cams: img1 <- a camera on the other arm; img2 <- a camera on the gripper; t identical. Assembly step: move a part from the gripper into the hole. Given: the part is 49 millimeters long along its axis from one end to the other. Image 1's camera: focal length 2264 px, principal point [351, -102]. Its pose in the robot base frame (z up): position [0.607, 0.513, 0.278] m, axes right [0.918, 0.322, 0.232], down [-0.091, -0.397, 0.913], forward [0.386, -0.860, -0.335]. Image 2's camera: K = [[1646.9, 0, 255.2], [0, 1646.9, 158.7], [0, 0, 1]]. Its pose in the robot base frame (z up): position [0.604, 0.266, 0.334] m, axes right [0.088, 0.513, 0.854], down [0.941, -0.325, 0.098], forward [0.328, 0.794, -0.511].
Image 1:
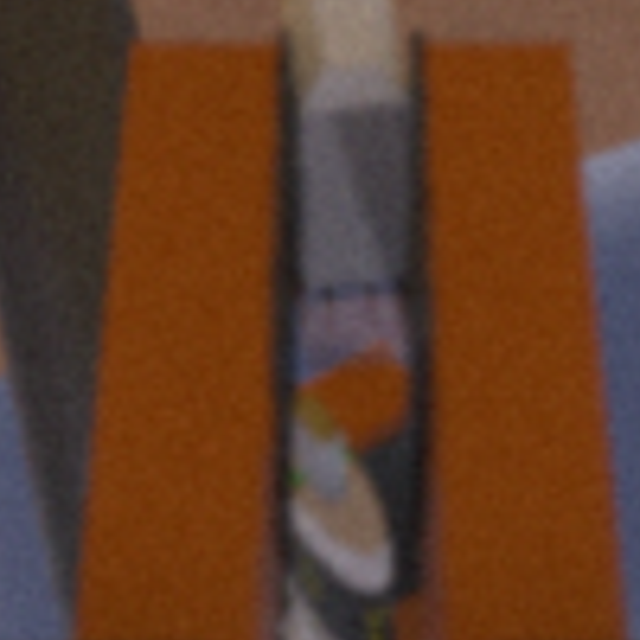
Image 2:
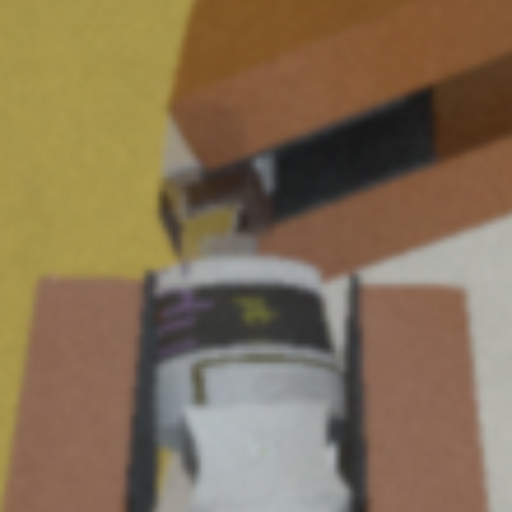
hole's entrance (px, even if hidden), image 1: [348, 308]
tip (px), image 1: [315, 418]
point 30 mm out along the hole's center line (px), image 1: [351, 582]
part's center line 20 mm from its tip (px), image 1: [341, 617]
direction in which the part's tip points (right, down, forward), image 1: [-0.08, -0.81, -0.57]
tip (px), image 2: [226, 243]
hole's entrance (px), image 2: [214, 226]
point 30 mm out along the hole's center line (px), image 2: [201, 437]
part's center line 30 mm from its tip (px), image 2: [262, 480]
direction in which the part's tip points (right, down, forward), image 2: [-0.10, -0.52, 0.85]
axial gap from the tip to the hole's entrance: 7.7 mm
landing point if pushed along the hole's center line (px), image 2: [228, 197]
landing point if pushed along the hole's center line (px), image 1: [312, 341]
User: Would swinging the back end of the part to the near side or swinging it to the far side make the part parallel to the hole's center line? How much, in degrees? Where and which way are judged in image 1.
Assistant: far side, 5 deg
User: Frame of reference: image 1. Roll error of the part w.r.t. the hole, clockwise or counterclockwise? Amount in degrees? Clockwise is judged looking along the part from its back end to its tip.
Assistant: clockwise, 20 deg
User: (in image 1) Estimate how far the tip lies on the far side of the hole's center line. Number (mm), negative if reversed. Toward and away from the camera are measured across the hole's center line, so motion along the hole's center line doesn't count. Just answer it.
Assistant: -2.5
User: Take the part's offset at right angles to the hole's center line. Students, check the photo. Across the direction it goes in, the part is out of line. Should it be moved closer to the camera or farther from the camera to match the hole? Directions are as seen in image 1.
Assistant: Farther
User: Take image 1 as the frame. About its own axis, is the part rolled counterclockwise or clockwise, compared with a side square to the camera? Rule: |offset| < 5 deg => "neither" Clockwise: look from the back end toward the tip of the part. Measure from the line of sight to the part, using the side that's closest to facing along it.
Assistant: clockwise
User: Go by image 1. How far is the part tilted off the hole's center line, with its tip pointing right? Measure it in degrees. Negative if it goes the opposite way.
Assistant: -4
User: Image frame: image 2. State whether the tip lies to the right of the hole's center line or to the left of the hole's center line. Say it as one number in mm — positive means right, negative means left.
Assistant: +1.1
